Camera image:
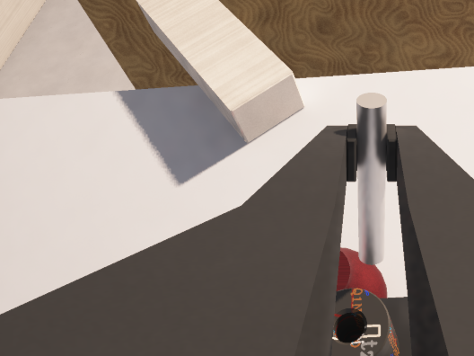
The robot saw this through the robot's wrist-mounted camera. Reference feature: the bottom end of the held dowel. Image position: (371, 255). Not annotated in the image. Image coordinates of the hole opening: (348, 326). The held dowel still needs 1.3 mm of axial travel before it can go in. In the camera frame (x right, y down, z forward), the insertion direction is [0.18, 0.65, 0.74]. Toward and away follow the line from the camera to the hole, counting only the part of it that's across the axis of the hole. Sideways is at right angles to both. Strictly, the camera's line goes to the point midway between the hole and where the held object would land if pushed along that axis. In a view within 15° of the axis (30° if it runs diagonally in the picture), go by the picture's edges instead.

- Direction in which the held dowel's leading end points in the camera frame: [0.00, 0.84, 0.55]
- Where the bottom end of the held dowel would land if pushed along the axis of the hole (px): (372, 257)

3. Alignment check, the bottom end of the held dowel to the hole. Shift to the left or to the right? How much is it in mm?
Left, 13 mm

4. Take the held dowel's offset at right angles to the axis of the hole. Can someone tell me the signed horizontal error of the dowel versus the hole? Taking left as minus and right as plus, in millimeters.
+13 mm

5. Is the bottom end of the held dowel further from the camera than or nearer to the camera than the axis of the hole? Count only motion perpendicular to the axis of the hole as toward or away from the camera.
Further

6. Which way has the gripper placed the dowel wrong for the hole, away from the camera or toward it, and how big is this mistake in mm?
Away from the camera, 16 mm.

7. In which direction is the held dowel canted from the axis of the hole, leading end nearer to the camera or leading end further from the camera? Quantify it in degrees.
Nearer, 11°

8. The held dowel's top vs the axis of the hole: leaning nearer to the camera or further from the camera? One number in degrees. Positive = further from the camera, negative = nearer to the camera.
11

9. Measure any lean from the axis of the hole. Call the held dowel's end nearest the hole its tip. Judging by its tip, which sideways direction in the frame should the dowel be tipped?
Right

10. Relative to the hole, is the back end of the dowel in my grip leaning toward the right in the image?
Yes
